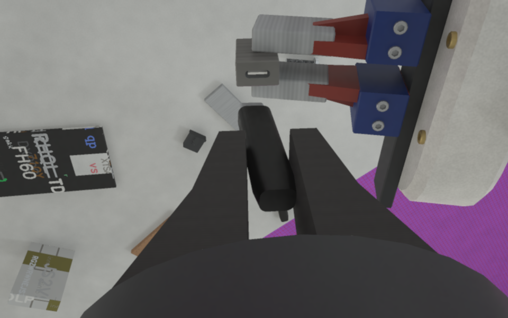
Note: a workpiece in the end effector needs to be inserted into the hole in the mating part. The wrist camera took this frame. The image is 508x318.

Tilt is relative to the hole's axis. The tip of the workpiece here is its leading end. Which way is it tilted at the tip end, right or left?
left
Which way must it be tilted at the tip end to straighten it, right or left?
right
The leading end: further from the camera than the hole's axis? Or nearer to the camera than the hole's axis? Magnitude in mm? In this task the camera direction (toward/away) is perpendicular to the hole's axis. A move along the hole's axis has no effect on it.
Further, 6 mm
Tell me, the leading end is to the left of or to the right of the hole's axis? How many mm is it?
Left, 3 mm
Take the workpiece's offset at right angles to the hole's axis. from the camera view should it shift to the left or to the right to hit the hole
to the right
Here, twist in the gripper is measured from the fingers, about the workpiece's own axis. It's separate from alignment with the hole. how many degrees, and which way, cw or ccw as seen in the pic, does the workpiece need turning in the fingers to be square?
5° ccw
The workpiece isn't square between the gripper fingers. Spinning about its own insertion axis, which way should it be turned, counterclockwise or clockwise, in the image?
counterclockwise
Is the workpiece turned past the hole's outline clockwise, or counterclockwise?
clockwise
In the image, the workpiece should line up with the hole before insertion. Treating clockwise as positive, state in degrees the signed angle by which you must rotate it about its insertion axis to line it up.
-5°
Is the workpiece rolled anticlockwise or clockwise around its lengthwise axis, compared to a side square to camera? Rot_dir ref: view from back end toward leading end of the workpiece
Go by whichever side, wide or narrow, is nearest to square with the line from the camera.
Clockwise
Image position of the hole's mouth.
(257, 74)
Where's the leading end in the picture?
(251, 105)
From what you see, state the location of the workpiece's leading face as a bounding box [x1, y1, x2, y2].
[238, 102, 263, 109]
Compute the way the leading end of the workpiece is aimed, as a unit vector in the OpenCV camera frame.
[-0.14, -0.57, 0.81]
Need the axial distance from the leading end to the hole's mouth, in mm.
12 mm
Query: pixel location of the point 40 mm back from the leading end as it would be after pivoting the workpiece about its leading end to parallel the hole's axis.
(254, 182)
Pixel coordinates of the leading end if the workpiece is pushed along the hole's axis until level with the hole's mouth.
(250, 90)
